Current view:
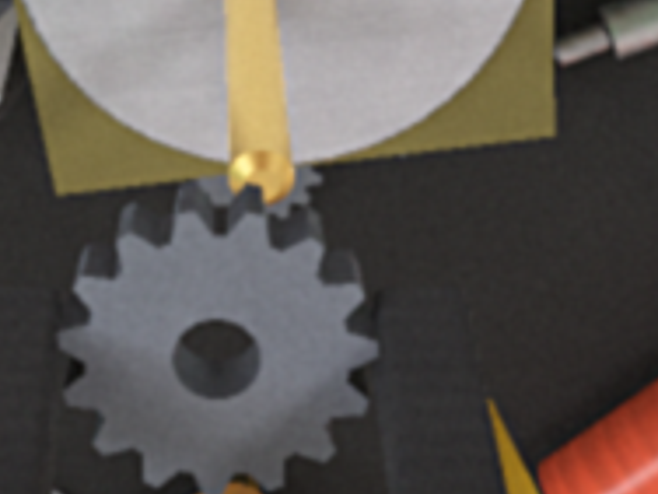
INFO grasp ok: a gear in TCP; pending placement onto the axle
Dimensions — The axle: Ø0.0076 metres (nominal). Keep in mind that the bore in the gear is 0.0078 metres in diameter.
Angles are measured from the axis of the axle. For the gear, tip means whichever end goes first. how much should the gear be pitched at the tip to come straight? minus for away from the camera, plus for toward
+10°
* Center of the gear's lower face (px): [217, 322]
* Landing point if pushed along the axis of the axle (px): [215, 127]
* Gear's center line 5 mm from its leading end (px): [216, 347]
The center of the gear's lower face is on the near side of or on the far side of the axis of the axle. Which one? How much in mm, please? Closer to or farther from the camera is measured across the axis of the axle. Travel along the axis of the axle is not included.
7.8 mm to the near side
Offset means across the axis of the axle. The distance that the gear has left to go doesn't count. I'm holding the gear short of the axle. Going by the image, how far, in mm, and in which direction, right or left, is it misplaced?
5.0 mm, left
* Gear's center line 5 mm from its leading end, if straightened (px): [217, 355]
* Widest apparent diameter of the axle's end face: 37 px
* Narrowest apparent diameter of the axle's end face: 32 px
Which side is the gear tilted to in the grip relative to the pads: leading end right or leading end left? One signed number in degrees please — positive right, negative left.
2
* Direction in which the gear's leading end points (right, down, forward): [0.03, -0.37, 0.93]
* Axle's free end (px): [261, 185]
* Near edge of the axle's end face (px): [261, 169]
